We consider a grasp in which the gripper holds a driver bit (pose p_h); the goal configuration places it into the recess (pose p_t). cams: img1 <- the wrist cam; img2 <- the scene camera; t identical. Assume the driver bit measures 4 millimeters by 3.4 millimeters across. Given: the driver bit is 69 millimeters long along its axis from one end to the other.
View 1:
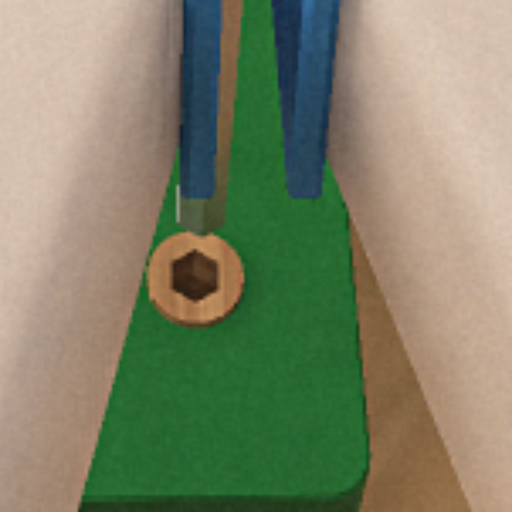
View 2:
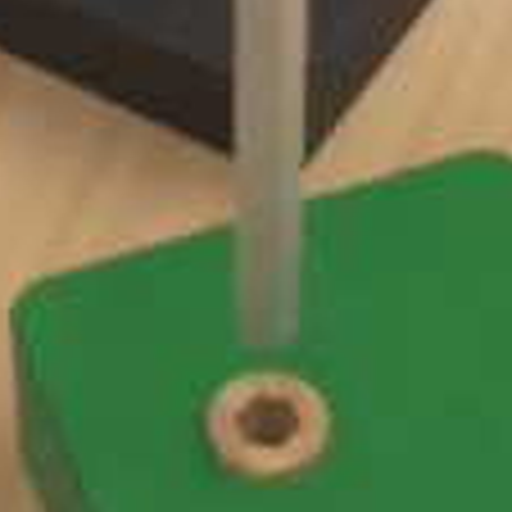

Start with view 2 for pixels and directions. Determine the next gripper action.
It's lined up and straight, so push it straight in.
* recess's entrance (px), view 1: (195,275)
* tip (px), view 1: (201,215)
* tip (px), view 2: (266,330)
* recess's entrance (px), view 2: (267,421)
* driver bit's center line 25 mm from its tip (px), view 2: (269,75)
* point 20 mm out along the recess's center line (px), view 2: (270,232)
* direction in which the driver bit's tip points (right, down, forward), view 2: [0.10, 0.52, 0.85]
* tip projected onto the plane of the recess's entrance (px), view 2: (265,422)
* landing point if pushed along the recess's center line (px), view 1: (197,275)
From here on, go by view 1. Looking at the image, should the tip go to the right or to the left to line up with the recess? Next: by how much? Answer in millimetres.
left, 0.2 mm
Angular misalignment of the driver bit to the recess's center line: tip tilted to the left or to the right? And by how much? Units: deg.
Unclear from this view: somewhere between 16 degrees left and 14 degrees right. I'd look again from closer, or from another side.
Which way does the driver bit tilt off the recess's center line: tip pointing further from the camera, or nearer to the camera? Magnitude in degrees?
Hard to tell from this view: probably between 14 degrees nearer and 16 degrees further. A closer look or another angle would help.
